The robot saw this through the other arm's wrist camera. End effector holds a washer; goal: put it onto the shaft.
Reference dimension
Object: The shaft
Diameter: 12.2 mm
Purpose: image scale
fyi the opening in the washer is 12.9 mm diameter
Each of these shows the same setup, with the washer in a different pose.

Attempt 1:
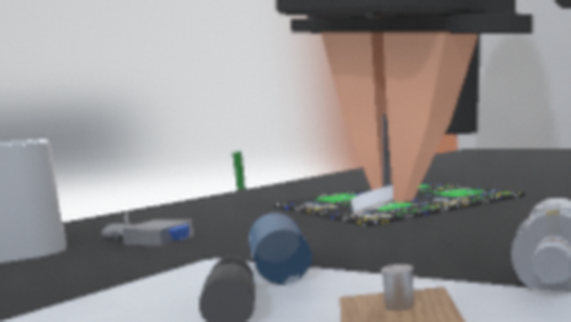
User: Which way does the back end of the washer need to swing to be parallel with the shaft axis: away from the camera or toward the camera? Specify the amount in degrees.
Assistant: 14 degrees toward
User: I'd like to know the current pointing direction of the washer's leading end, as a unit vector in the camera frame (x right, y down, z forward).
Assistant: [0.29, 0.96, -0.03]

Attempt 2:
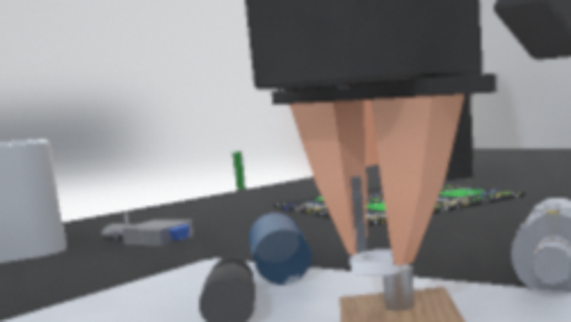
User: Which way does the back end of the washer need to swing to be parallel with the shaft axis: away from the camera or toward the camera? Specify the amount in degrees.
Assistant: 0 degrees
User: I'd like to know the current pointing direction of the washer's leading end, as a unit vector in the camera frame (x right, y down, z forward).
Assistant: [0.06, 0.98, 0.19]

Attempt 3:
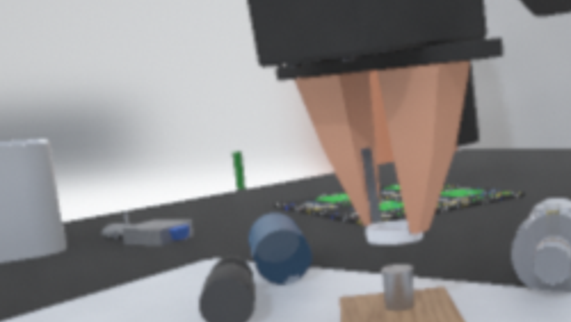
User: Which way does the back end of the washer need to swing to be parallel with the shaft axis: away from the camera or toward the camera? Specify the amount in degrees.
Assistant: 1 degree toward
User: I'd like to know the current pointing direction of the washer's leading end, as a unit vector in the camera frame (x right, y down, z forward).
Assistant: [0.06, 0.98, 0.18]

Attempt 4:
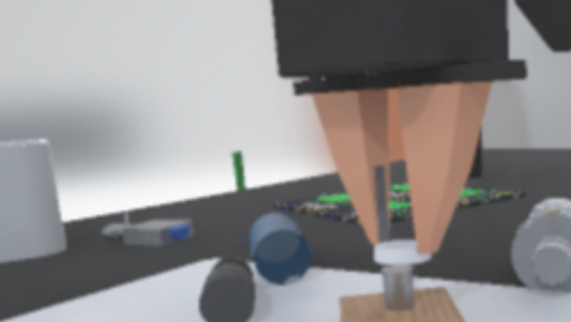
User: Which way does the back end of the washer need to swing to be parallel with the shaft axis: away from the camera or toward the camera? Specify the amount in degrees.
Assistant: 1 degree toward
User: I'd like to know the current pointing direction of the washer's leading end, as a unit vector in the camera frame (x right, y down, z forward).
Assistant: [0.03, 0.99, 0.16]

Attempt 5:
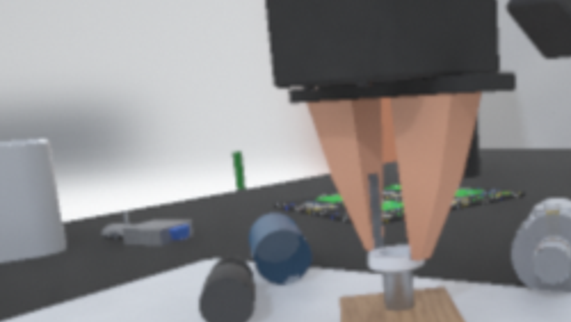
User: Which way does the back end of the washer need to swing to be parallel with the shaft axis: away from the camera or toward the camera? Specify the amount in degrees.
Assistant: 0 degrees
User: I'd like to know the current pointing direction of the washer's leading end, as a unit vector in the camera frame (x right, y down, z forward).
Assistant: [0.06, 0.98, 0.19]

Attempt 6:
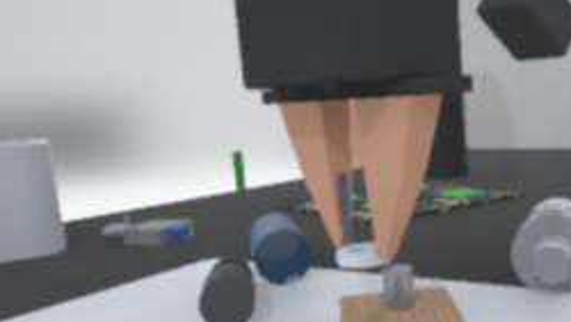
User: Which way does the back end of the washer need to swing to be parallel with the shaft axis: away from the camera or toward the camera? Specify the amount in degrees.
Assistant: 0 degrees
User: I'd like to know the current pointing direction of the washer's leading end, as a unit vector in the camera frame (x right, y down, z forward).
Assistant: [0.06, 0.98, 0.19]
